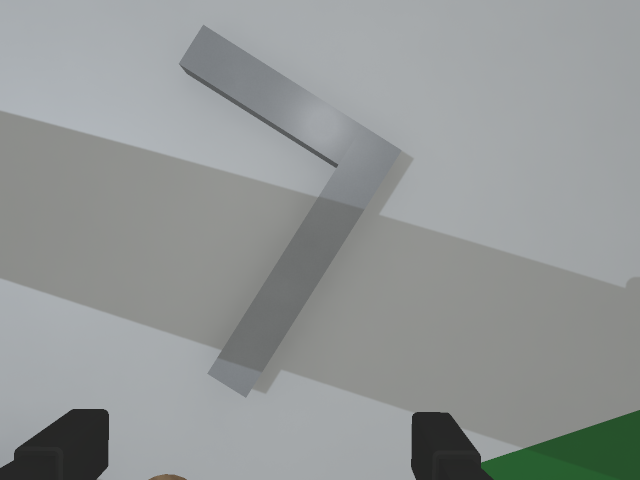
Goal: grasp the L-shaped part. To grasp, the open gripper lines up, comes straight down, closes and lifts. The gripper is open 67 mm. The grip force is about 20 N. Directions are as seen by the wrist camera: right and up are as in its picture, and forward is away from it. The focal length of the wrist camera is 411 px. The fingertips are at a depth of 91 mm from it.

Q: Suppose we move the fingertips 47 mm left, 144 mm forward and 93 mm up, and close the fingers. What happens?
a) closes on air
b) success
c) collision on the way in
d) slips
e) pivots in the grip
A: a

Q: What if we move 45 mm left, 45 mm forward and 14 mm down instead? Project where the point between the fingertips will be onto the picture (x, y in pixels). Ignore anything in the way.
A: [143, 415]

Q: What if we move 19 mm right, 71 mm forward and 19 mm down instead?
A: [334, 401]
